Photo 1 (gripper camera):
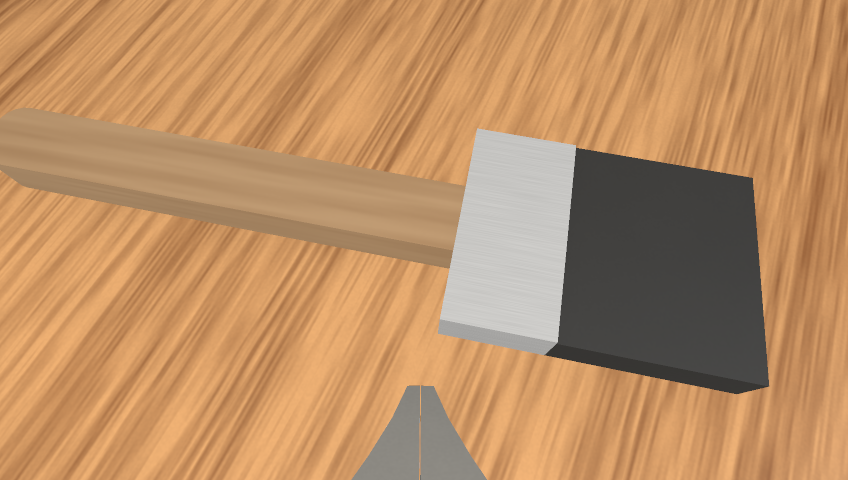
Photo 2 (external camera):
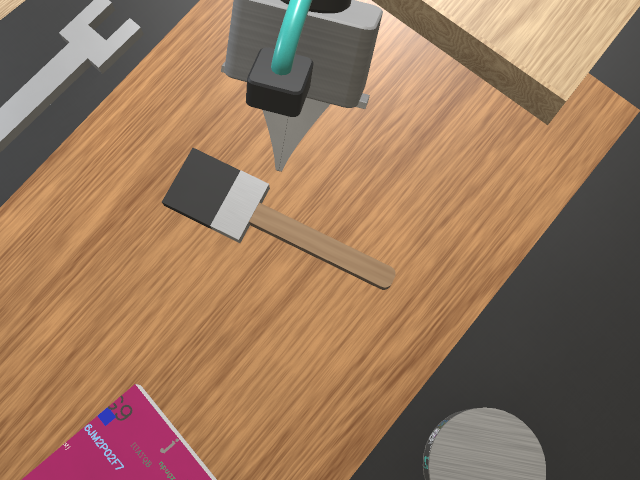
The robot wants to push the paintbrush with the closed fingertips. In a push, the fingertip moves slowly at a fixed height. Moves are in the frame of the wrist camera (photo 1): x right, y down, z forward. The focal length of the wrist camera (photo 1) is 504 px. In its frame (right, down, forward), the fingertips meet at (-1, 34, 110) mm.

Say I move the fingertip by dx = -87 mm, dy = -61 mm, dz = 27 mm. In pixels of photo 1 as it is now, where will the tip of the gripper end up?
(99, 142)

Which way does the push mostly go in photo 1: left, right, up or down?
left

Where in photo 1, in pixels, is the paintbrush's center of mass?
(445, 225)

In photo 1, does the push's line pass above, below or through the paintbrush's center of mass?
Below it

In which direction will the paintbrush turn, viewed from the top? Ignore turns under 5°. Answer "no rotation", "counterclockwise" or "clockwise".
clockwise

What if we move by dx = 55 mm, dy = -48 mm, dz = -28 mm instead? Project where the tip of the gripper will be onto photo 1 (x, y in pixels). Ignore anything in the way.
(757, 155)

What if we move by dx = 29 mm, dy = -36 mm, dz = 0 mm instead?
(554, 230)
